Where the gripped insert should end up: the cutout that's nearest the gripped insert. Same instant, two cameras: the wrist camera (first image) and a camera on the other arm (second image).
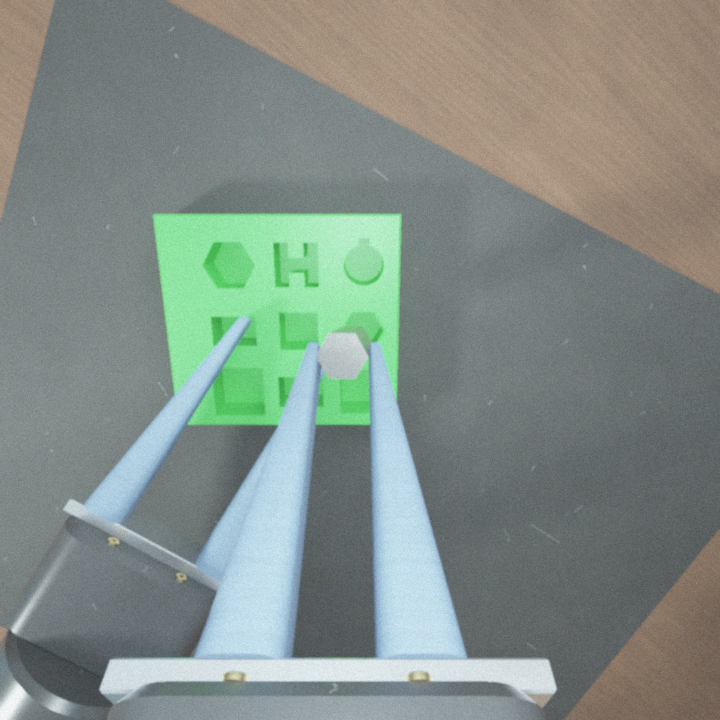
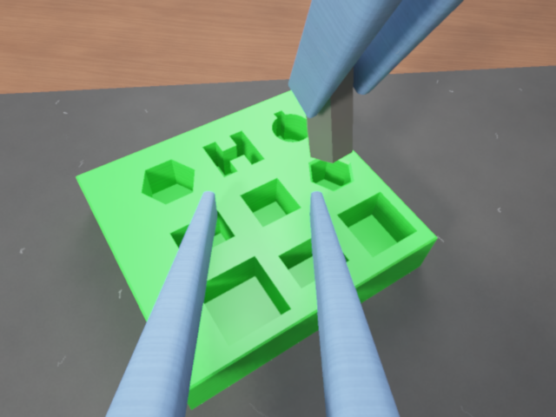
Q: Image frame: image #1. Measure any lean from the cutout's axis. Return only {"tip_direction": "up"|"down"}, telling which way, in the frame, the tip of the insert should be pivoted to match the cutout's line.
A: {"tip_direction": "up"}

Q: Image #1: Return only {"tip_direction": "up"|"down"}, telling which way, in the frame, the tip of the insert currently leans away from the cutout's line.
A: {"tip_direction": "down"}

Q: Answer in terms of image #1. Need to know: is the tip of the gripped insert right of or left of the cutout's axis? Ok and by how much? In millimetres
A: 5.3 mm left

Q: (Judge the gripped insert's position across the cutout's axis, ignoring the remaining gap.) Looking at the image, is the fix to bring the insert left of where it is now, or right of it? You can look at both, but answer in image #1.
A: The fix is to bring it right.

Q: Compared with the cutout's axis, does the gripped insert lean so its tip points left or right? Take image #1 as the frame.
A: right

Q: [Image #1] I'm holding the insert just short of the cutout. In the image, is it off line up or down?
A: down

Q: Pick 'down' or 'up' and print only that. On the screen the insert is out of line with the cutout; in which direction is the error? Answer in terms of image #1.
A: down
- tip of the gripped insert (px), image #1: (352, 345)
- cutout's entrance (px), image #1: (363, 331)
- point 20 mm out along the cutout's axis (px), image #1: (363, 341)
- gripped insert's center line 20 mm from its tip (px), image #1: (347, 350)
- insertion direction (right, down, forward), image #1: [0.00, -0.29, 0.96]
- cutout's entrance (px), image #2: (331, 171)
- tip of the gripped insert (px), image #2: (329, 146)
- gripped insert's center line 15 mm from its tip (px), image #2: (328, 117)
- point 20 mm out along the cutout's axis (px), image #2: (337, 141)
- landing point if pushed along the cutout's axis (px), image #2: (323, 178)
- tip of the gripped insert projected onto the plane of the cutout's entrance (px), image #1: (353, 334)

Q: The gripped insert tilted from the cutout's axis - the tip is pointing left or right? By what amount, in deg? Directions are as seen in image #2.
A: 10 deg right

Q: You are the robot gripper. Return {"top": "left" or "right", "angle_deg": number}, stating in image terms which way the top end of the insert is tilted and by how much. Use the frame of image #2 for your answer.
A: {"top": "left", "angle_deg": 10}

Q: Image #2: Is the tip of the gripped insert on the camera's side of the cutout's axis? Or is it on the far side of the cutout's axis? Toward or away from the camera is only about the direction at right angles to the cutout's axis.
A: camera's side
